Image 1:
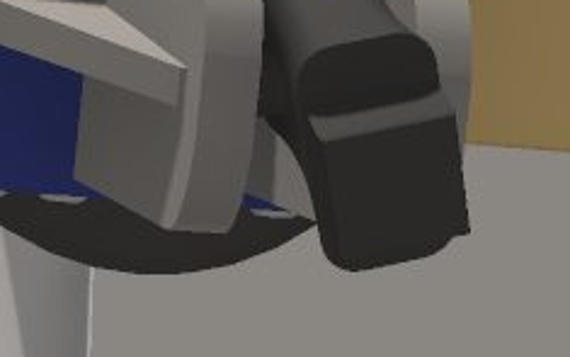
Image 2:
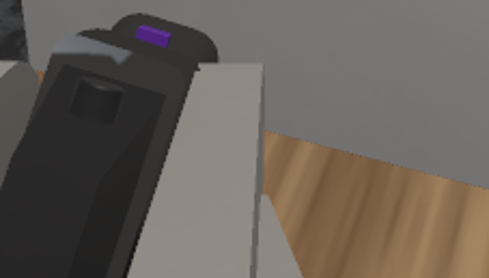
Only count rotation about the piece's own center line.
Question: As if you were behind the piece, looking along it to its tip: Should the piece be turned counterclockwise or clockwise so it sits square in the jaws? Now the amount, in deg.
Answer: counterclockwise, 17°
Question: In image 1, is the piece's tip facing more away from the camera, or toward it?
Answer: toward
